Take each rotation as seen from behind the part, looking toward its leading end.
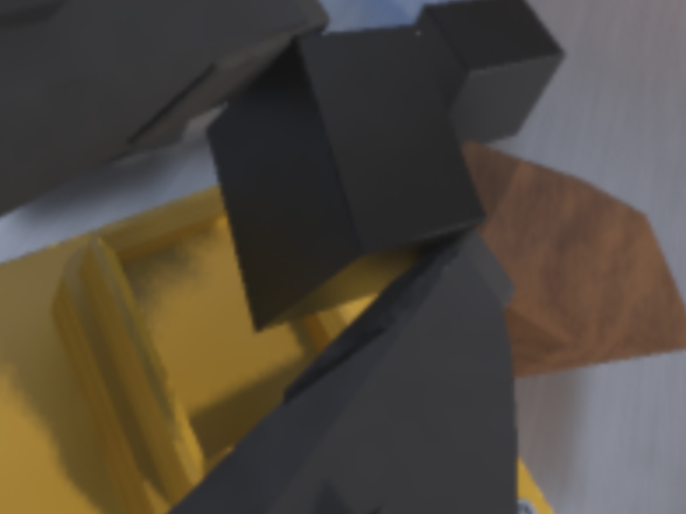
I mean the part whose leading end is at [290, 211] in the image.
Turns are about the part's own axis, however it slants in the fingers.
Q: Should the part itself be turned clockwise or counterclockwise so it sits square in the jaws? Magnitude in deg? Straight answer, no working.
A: Counterclockwise, 20°
